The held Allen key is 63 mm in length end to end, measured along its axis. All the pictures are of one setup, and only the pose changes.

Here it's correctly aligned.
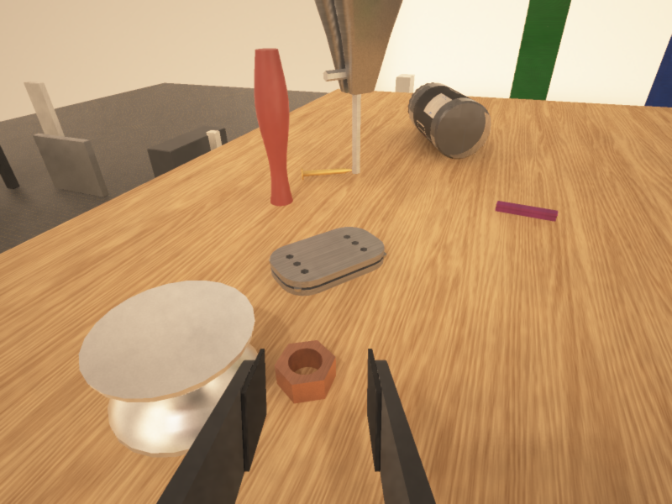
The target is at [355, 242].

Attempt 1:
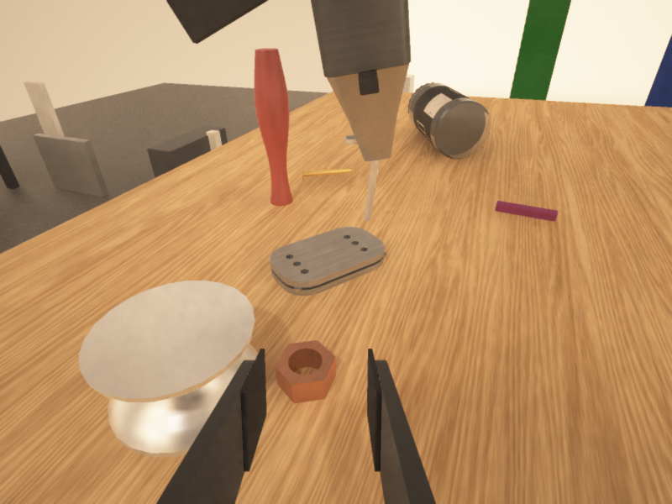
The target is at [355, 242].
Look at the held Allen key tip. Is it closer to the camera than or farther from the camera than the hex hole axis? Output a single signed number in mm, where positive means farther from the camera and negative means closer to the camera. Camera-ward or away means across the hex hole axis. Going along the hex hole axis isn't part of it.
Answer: 7.4

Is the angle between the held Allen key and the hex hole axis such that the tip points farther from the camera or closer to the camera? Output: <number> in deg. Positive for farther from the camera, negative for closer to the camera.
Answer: 6

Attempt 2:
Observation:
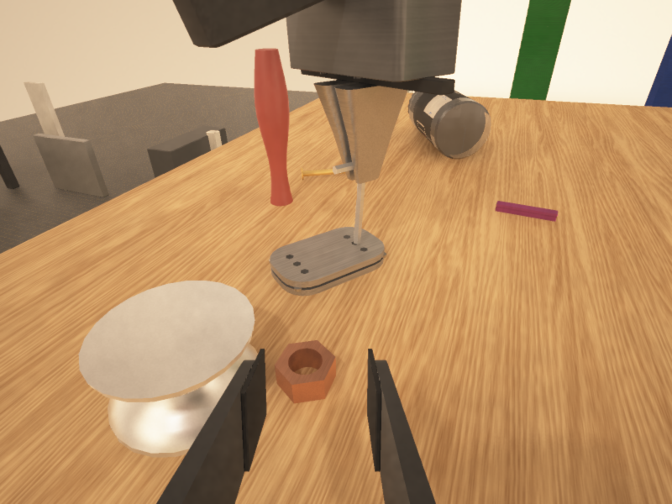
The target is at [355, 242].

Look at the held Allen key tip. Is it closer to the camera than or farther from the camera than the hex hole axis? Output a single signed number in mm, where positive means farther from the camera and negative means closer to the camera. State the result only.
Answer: -1.9

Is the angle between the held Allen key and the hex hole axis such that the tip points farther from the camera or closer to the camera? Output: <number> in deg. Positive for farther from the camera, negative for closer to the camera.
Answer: 3

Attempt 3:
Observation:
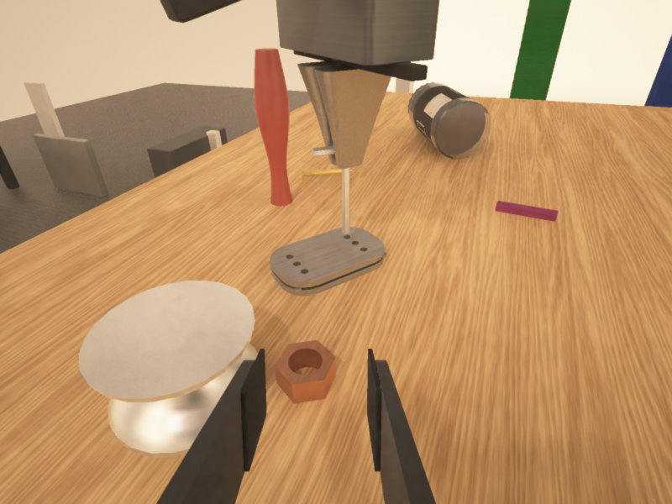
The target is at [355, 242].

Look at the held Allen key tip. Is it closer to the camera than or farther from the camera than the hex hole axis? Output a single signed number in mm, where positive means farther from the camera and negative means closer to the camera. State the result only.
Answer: -4.0

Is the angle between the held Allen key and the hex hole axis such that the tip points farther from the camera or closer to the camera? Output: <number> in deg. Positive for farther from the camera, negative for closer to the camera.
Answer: 0
